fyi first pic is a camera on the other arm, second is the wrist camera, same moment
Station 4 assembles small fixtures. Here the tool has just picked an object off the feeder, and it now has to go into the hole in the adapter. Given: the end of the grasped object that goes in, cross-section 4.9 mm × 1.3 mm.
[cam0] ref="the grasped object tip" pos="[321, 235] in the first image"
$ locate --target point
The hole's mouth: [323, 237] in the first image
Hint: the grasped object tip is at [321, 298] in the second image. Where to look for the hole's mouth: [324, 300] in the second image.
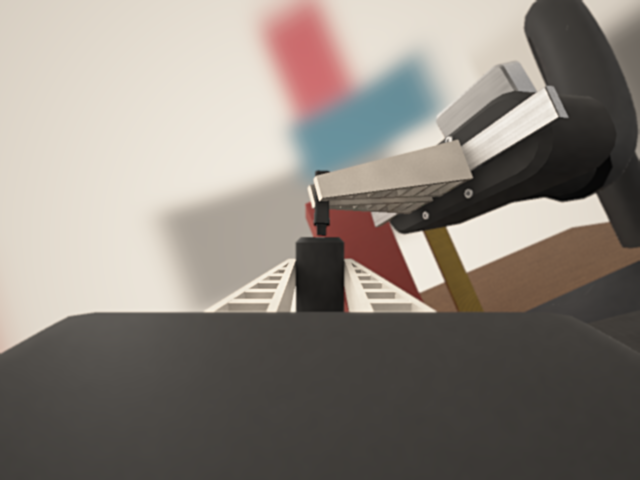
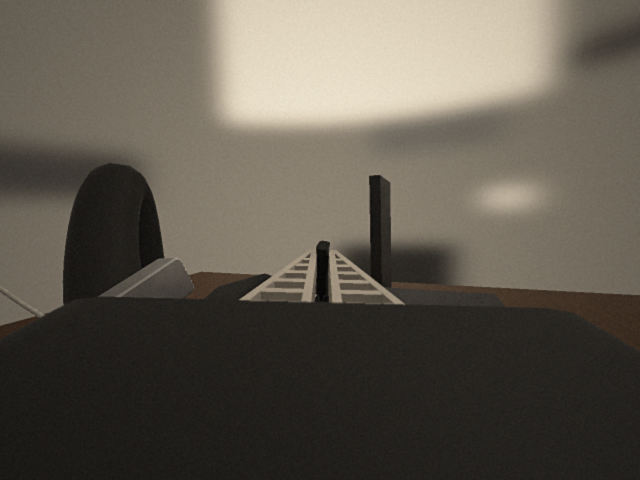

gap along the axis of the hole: 1 mm
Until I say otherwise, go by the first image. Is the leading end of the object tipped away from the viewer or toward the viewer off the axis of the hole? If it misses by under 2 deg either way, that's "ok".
toward
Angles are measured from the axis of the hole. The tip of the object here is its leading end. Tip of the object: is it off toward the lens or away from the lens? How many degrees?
Toward the lens, 18.0°
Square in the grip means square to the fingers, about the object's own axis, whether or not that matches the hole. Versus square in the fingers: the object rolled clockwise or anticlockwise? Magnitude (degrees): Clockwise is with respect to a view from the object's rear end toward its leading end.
Can't tell exactly from this view: probably between 34.0 deg clockwise and 6.0 deg clockwise. I'd look again from closer, or from another side.
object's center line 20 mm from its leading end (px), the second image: [322, 267]
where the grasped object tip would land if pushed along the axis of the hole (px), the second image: [322, 299]
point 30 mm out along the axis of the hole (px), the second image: [308, 251]
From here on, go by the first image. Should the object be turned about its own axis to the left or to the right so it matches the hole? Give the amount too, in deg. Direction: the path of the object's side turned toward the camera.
Unclear from this view: somewhere between 14.0 deg left and 15.0 deg right. A closer look or another angle would help.
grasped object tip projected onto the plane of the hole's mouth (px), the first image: [321, 237]
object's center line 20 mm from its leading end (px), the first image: [322, 197]
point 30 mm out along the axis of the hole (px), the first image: [323, 174]
